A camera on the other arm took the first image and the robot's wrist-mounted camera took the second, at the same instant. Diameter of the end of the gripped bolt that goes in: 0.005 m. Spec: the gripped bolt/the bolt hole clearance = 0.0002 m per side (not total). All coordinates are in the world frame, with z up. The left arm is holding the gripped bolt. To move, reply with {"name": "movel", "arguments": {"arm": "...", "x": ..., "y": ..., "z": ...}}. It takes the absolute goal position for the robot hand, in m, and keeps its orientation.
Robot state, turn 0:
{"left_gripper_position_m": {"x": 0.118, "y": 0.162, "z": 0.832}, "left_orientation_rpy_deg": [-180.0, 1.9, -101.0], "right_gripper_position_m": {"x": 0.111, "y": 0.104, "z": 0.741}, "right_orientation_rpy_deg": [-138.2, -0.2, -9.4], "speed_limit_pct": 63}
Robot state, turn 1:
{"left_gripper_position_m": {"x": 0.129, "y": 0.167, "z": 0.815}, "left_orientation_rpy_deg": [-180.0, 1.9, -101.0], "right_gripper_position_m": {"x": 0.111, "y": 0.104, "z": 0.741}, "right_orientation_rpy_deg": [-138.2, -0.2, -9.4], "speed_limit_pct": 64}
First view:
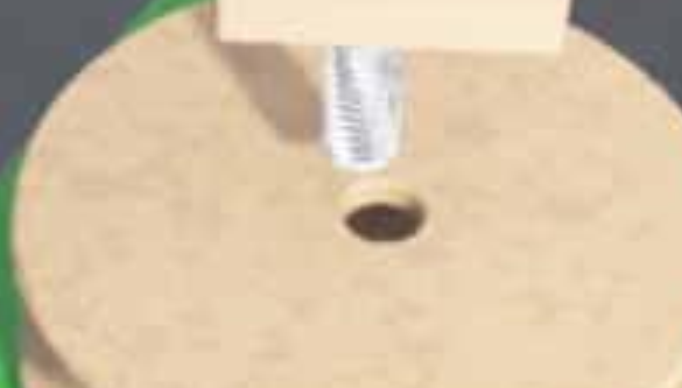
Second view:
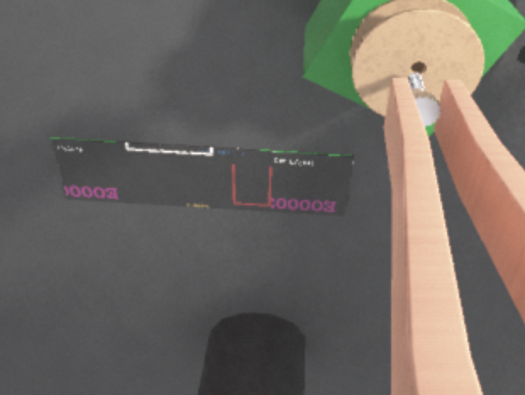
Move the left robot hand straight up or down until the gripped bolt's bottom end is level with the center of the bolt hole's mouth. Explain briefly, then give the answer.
Now at {"x": 0.129, "y": 0.167, "z": 0.815}
Move by {"x": 0.000, "y": 0.000, "z": -0.004}
x: 0.129 + 0.000 = 0.129
y: 0.167 + 0.000 = 0.167
z: 0.815 - 0.004 = 0.811
=> {"name": "movel", "arguments": {"arm": "left", "x": 0.129, "y": 0.167, "z": 0.811}}
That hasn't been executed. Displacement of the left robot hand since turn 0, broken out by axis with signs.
{"x": 0.011, "y": 0.005, "z": -0.017}
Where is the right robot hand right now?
{"x": 0.111, "y": 0.104, "z": 0.741}
